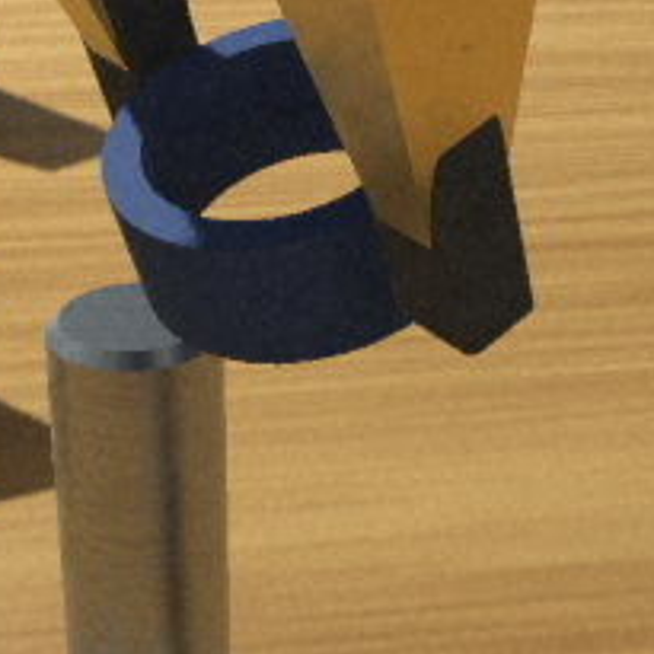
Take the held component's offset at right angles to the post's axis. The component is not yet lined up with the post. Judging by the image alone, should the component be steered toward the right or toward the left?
Toward the left
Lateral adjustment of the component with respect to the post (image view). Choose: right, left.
Left
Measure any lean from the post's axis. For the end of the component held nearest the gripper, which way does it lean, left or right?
left
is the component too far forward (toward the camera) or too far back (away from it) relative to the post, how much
too far forward, 10.4 mm
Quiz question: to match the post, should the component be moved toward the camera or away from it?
Away from it
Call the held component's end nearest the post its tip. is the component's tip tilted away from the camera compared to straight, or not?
yes
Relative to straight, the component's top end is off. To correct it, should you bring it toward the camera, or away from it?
away
